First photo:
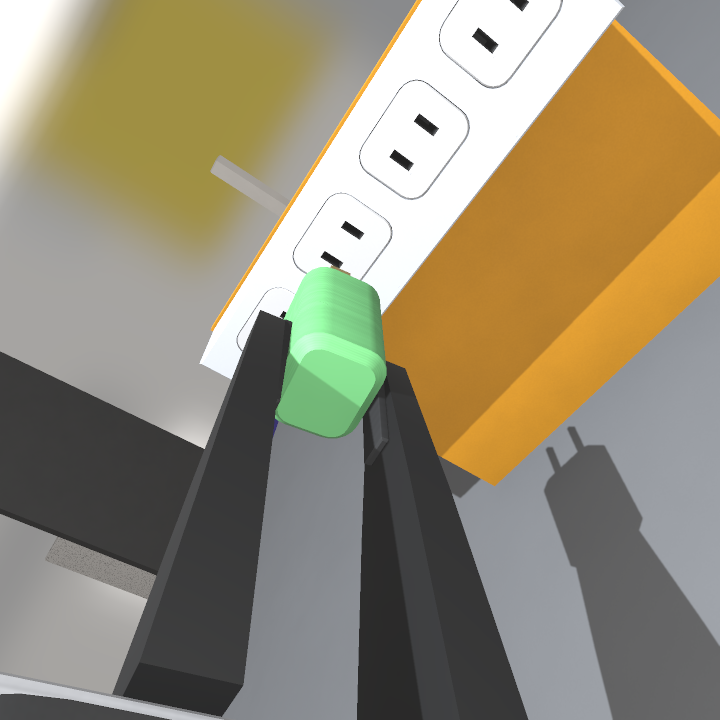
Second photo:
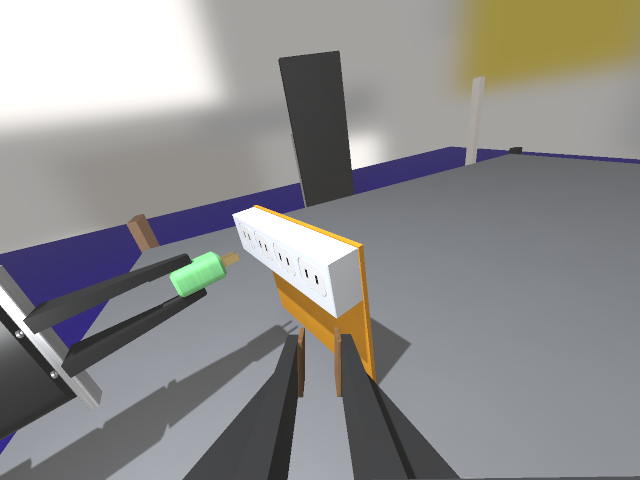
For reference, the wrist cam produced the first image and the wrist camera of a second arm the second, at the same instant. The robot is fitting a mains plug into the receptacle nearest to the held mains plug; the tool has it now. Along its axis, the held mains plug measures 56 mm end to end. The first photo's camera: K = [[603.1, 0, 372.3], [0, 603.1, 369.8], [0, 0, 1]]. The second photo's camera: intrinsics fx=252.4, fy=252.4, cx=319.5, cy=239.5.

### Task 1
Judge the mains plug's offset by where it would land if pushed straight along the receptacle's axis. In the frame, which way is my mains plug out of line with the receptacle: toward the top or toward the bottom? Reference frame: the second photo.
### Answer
top
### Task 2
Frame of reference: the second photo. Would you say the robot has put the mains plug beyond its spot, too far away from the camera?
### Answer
Yes
